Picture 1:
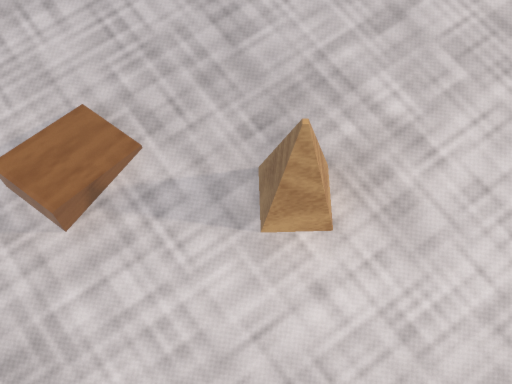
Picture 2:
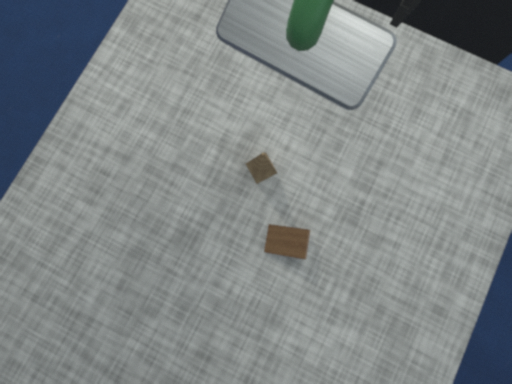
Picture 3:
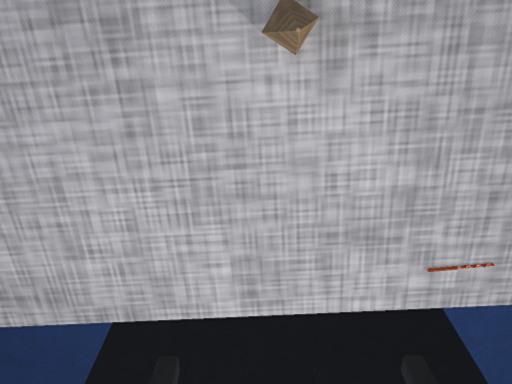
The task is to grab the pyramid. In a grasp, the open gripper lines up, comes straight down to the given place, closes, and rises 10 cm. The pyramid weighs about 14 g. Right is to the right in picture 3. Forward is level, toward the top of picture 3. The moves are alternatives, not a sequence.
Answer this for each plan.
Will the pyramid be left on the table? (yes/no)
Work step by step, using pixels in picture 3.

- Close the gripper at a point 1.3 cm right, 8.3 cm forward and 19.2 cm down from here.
Open fingertips: (238, 49) and (347, 47)
Their height above the table: 3.2 cm
Way in: clear.
The fingers overlap it by 0.1 cm from their tips.
They meet a corner or a slope.
That's too steep for friction to hold.
Answer: yes

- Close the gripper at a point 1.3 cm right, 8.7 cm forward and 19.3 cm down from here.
Open fingertips: (238, 42) and (348, 41)
Their height above the table: 3.1 cm
Way in: clear.
The fingers overlap it by 1.5 cm from their tips.
They meet a corner or a slope.
That's too steep for friction to hold.
Answer: yes
